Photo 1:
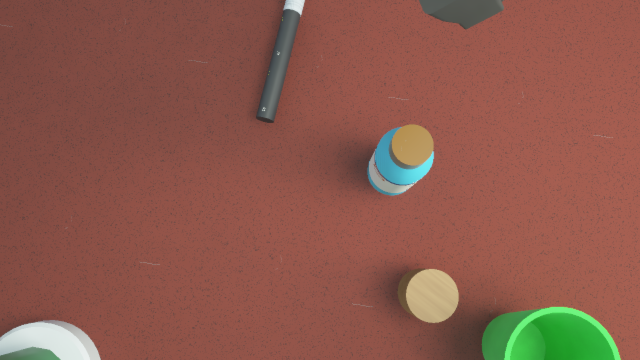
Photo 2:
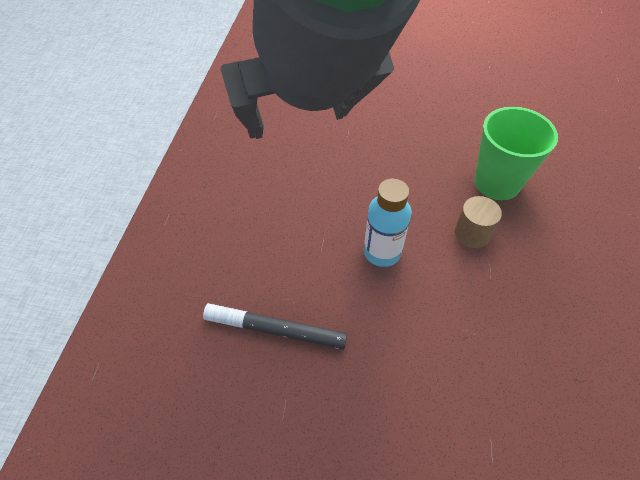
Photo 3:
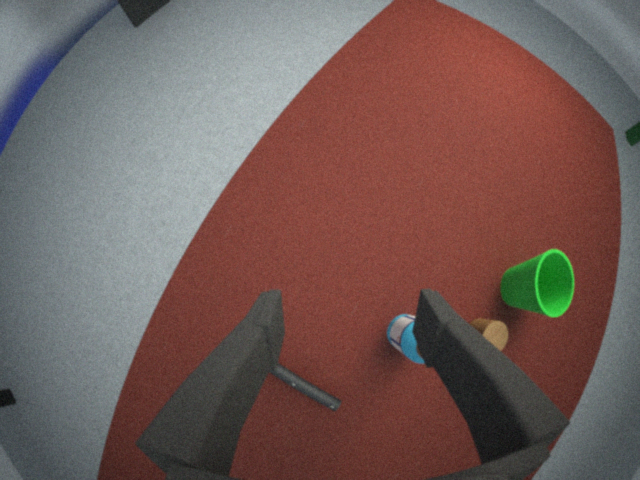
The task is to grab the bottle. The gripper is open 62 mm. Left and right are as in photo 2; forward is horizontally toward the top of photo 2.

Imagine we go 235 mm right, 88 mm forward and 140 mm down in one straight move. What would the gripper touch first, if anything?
The cup
